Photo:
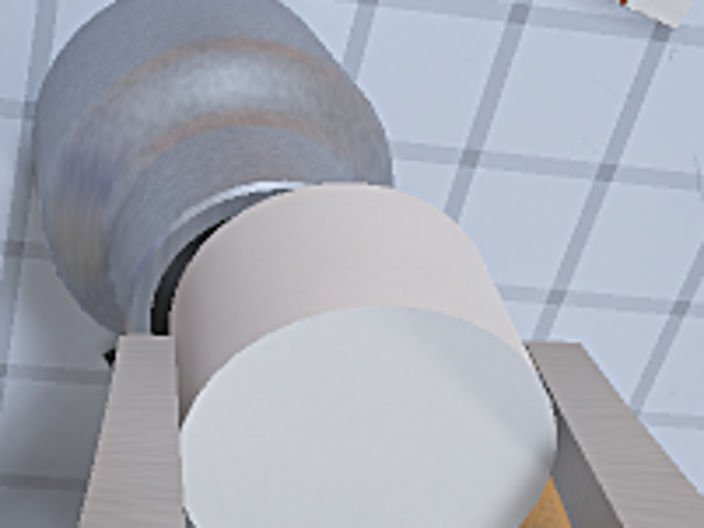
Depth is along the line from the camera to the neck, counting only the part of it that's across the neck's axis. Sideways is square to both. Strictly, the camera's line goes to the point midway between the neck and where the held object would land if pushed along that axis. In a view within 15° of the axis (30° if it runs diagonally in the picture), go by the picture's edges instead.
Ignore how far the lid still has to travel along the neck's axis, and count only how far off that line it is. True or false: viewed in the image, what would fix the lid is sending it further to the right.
False
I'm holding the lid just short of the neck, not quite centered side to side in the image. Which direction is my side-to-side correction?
Leftward.
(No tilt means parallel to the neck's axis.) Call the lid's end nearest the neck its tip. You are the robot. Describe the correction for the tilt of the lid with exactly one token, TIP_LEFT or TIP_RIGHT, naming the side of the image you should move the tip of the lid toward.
TIP_LEFT
